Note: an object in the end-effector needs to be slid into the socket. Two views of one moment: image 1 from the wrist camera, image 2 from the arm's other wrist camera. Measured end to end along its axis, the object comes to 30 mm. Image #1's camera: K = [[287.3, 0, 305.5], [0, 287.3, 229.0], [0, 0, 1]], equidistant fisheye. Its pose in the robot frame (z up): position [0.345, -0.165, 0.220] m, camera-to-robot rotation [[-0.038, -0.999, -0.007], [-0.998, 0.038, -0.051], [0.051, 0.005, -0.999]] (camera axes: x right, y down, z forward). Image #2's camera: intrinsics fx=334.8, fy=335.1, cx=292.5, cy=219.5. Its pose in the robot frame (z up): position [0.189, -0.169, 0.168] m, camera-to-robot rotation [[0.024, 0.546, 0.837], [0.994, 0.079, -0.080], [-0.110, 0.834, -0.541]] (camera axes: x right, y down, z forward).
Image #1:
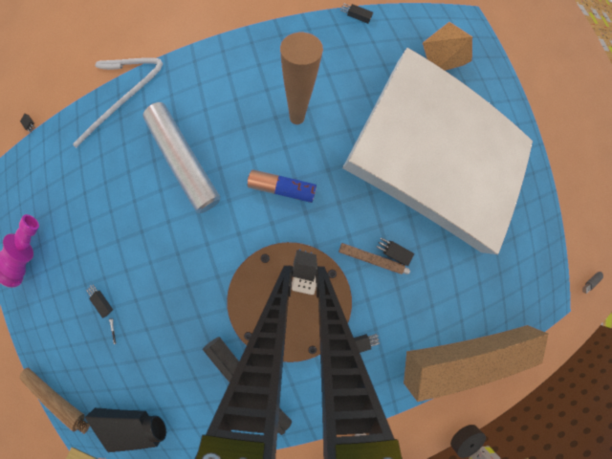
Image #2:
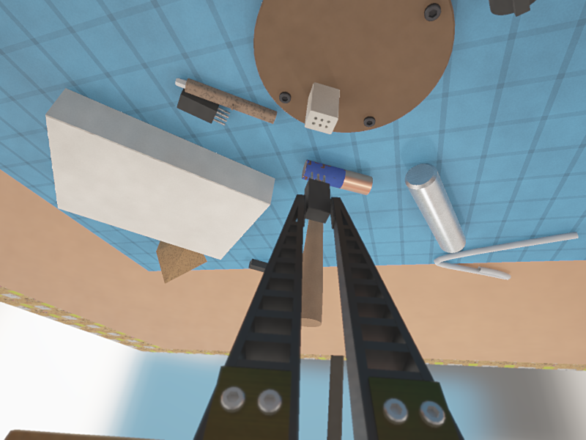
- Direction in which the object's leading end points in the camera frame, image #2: [0.05, -0.71, 0.71]
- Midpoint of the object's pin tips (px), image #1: [304, 254]
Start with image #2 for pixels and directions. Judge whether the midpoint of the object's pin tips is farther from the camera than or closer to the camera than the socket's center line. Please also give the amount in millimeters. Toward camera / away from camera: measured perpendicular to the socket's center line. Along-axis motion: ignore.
22.0 mm farther
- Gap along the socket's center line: 18.0 mm
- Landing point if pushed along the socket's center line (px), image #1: [303, 251]
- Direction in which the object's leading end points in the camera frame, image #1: [0.00, -0.21, 0.98]
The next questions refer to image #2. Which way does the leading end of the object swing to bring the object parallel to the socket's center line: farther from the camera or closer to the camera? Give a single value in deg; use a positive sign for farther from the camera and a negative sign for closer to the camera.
-12
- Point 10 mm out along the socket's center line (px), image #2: [319, 136]
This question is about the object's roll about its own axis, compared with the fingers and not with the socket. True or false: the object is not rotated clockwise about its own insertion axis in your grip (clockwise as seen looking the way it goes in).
False
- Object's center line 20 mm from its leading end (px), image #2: [316, 201]
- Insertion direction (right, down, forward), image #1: [-0.05, 0.00, 1.00]
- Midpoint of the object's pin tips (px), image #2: [317, 177]
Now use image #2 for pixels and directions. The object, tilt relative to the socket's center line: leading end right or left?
Left
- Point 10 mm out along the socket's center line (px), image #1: [305, 287]
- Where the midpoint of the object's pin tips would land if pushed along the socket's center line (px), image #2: [319, 153]
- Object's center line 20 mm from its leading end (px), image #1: [304, 265]
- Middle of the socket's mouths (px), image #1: [304, 284]
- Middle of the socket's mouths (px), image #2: [321, 122]
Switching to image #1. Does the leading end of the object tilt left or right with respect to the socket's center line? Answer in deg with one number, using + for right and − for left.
+3
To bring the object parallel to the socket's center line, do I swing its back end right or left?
Right
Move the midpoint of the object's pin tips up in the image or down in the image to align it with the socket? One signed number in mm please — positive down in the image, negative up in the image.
+22.0
